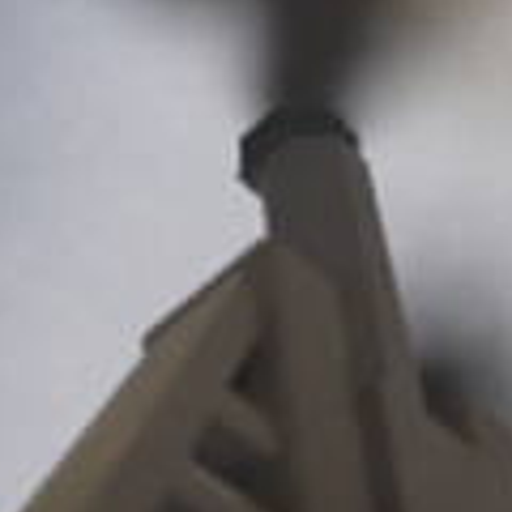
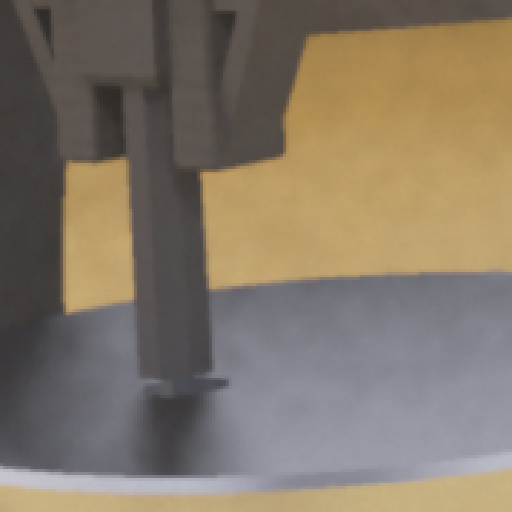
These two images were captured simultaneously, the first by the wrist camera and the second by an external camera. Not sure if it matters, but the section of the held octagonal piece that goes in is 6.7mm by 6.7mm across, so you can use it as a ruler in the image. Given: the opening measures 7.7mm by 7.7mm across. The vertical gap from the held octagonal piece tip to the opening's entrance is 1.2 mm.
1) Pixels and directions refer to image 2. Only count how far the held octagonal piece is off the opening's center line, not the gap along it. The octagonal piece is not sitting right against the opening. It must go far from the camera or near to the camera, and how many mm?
Near to the camera, by 1.0 mm.
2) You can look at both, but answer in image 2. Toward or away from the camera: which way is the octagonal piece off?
Away from the camera
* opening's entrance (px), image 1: [298, 158]
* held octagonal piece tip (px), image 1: [314, 180]
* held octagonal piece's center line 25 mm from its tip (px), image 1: [363, 451]
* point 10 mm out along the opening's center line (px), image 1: [315, 251]
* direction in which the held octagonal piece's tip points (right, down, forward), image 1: [0.02, -0.60, 0.80]
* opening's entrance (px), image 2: [186, 386]
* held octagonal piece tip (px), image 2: [176, 371]
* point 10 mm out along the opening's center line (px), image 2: [180, 275]
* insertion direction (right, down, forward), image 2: [0.06, 1.00, -0.05]
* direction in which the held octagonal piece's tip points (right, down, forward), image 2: [0.06, 1.00, -0.05]
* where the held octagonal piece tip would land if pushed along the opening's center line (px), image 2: [177, 384]
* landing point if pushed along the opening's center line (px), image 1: [312, 170]
